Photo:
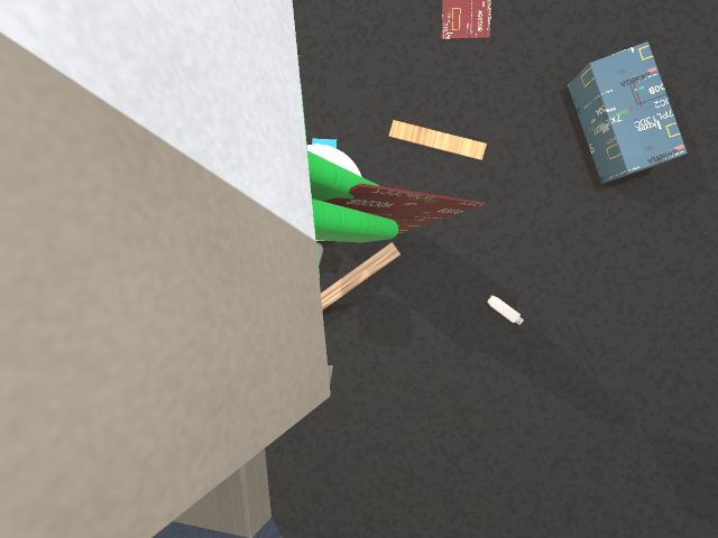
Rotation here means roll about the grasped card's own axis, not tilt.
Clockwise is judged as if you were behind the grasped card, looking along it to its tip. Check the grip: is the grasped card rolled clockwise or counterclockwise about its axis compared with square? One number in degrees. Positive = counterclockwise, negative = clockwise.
8.5
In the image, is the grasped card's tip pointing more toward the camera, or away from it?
Away
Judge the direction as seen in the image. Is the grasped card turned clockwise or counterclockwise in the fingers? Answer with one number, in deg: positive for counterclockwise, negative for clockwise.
8.5
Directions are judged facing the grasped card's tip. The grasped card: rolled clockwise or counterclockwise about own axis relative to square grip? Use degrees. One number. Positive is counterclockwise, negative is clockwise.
-8.5
